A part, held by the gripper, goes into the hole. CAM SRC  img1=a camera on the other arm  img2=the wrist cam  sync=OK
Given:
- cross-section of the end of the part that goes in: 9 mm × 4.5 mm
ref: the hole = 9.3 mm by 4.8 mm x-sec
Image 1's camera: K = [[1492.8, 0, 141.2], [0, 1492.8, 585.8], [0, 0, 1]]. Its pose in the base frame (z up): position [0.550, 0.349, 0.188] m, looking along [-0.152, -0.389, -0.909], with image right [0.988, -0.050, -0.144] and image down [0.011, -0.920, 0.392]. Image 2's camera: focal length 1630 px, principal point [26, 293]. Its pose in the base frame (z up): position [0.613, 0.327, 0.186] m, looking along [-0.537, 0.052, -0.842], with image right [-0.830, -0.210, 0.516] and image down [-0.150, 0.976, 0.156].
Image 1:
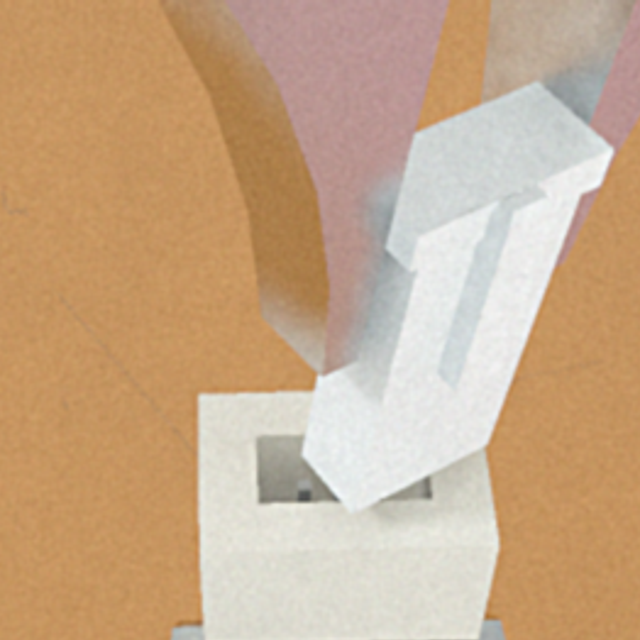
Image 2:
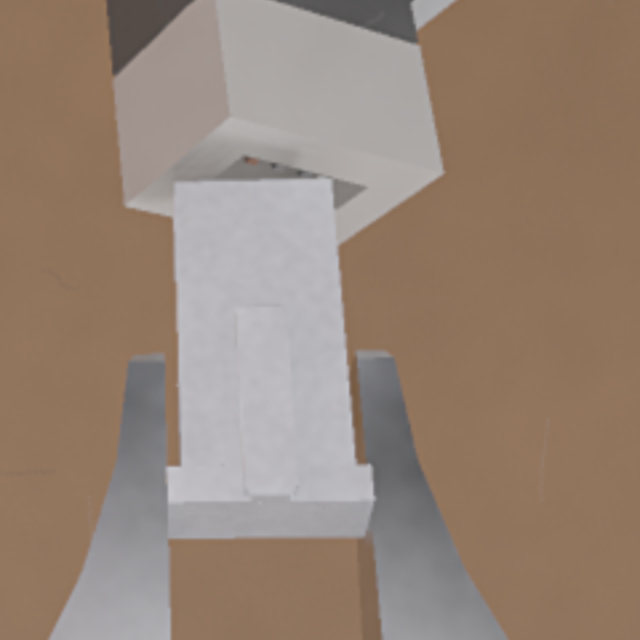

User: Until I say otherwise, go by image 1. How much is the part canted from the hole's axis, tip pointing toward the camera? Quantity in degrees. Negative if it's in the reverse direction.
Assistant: -0.8

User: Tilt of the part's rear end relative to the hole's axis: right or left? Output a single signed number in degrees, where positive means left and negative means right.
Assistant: -6.2

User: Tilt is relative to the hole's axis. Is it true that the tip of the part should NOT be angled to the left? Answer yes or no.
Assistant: yes

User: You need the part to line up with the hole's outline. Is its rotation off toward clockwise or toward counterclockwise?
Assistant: It's off toward counterclockwise.

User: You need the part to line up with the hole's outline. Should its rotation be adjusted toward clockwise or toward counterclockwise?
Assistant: It should be adjusted toward clockwise.
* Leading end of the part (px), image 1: [393, 452]
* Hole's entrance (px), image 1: [342, 466]
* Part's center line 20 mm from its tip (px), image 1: [479, 161]
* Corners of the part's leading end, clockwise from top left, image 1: [301, 457], [433, 392], [485, 447], [351, 517]
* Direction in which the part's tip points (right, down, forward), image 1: [-0.04, 0.54, 0.84]
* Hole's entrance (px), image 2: [283, 189]
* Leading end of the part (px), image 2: [250, 198]
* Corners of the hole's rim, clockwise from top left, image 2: [196, 192], [243, 155], [369, 186], [319, 221]
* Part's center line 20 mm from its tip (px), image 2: [267, 514]
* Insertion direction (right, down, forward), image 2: [-0.05, -0.90, 0.44]
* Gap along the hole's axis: 1.2 mm
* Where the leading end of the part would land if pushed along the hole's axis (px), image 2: [248, 179]
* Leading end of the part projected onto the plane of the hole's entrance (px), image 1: [392, 467]
